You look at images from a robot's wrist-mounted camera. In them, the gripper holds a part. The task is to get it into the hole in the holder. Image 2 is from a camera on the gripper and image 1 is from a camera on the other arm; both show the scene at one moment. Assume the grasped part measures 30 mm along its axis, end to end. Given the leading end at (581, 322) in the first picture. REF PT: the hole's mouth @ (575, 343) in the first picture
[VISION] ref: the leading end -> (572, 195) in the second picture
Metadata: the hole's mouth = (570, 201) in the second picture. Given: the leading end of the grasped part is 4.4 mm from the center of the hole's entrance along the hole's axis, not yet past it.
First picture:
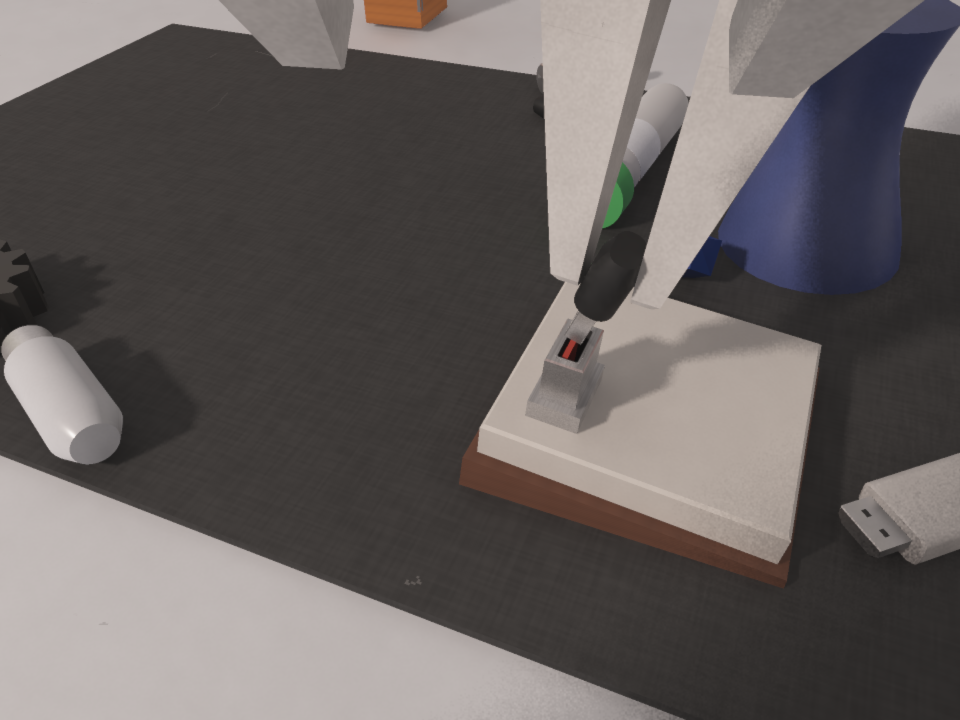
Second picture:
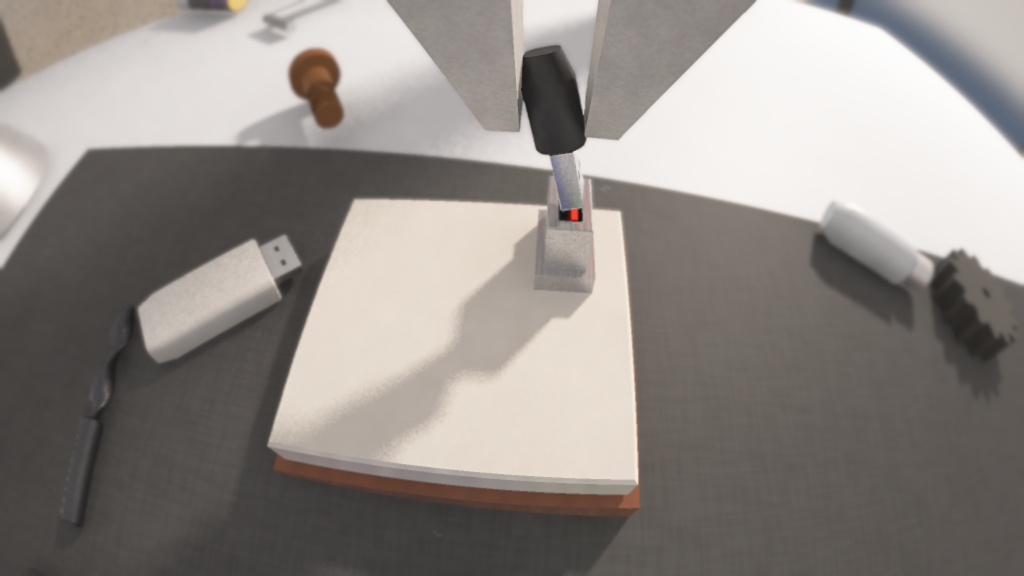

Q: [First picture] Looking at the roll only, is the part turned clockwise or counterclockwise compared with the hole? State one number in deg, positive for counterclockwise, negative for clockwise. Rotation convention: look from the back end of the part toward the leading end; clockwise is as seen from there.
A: -1

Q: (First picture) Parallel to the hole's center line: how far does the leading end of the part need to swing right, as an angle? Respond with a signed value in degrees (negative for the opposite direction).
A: 12

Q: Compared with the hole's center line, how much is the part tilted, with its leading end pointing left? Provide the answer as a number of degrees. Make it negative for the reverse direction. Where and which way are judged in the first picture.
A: 12

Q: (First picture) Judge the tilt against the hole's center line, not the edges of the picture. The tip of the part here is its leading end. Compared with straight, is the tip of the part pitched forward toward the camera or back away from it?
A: The tip is pitched back away from the camera.

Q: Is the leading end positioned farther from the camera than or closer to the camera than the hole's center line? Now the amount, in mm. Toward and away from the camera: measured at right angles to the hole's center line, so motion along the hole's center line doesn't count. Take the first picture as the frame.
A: farther, 3.1 mm

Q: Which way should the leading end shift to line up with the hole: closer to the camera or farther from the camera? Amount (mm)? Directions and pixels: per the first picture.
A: closer, 3.1 mm
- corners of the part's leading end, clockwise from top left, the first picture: (583, 299), (599, 308), (580, 345), (563, 336)
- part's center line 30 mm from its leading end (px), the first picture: (628, 250)
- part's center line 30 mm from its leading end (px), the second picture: (542, 51)
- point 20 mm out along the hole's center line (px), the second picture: (579, 123)
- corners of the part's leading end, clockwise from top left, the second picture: (563, 184), (583, 181), (583, 208), (560, 211)
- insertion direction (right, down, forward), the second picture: [-0.01, 0.59, 0.81]
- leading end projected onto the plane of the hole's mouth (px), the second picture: (570, 211)
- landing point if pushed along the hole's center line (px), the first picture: (578, 335)

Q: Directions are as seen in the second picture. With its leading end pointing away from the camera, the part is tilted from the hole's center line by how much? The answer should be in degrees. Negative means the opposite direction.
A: -13

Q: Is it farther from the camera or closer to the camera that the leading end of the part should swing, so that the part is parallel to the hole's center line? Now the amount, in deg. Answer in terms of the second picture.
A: farther, 13°
